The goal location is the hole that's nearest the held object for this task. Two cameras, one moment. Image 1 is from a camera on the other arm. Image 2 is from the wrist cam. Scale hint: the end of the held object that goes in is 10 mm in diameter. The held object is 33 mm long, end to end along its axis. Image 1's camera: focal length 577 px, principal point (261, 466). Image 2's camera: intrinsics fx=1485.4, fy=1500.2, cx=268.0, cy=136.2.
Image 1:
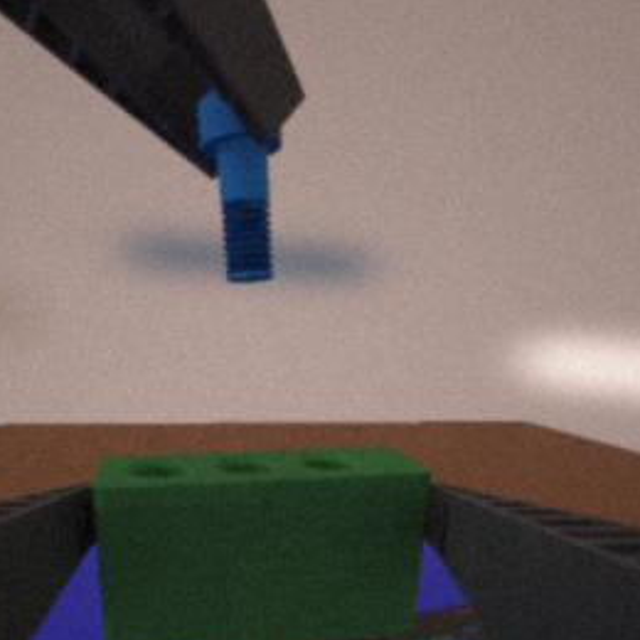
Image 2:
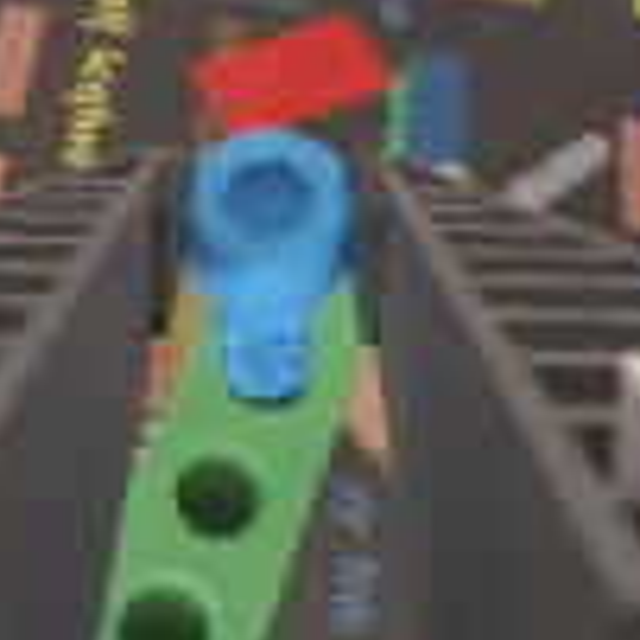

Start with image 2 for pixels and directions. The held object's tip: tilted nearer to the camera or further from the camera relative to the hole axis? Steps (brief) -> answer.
Tip at (264, 357)
30 mm back along its center line: (268, 213)
If it were straight, that would be at (313, 211)
The difference has a component of 14.8 px nearer to the camera
At about 9.51 px/mm, that's 14.8 / 9.51 = 1.6 mm
Its tail end leans asin(1.6 / 30) = 3° that way, so its tip points further from the camera
Answer: further

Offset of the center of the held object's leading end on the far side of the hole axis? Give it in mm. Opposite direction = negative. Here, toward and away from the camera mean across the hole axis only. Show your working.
Image 2: tip at (264, 357), hole at (220, 490)
Image 1: tip at (250, 279), hole at (246, 464)
Let g be the gap along the axis, d the offset away from image 2's camera, and s the offset to the right in image 2
s ≈ -0.1 mm
In image 2 it looks 14.4 mm out along the axis: 0.37 g + 0.93 d = 14.4
In image 1 it looks 36.7 mm out along the axis: 0.96 g + 0.07 d - 0.28 s = 36.7
Solving: g = 38.2 mm, d = 0.3 mm
Answer: +0.3

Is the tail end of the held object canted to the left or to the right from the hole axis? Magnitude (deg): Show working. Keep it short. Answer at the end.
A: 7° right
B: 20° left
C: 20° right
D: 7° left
Tip at (264, 357)
30 mm back along its center line: (268, 213)
If it were straight, that would be at (313, 211)
The difference has a component of 42.5 px to the left
At about 11.17 px/mm, that's 42.5 / 11.17 = 3.8 mm
Its tail end leans asin(3.8 / 30) = 7° that way, so its tip points to the right
Answer: D
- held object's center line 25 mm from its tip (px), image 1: (241, 143)
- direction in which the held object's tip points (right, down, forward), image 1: [0.06, 0.98, 0.18]
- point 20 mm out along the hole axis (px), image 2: (241, 427)
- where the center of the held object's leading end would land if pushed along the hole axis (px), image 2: (220, 488)
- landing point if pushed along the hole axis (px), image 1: (247, 464)

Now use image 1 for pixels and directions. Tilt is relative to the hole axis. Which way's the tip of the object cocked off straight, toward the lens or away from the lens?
Toward

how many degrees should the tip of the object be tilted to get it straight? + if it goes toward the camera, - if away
-6°

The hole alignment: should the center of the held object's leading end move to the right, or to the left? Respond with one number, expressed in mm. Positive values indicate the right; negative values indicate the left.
-0.2
